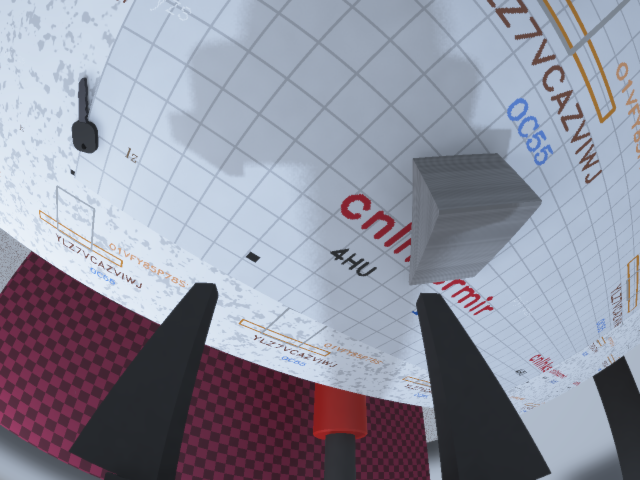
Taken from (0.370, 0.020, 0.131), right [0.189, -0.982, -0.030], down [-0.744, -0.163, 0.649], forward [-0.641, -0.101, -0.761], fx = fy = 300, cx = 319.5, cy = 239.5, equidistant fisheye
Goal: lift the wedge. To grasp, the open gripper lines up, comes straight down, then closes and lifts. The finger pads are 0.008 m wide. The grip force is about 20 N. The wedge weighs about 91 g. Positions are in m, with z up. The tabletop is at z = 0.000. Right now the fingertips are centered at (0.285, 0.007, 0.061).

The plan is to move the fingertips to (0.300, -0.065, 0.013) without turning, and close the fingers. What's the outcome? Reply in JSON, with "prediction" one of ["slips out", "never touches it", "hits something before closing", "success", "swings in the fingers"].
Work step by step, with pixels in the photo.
Open fingertips: (392, 215) and (519, 224)
Their height above the table: 0.013 m
Way in: clear.
The fingers overlap it by 0.022 m from their tips.
Width at the pads: 0.048 m
Once gripped, the pads press on it about 10° from head-on.
Weight: about 91 g
Center of mass: (461, 224), 0.002 m horizontally from the middle of where it's gripped
The pads can hold that.
Answer: {"prediction": "success"}

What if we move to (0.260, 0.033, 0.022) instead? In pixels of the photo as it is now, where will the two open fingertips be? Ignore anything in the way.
(194, 253) and (337, 261)

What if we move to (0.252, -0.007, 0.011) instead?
(266, 261) and (399, 267)

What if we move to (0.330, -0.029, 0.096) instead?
(335, 308) and (603, 298)

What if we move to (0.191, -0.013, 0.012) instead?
(270, 323) and (376, 327)
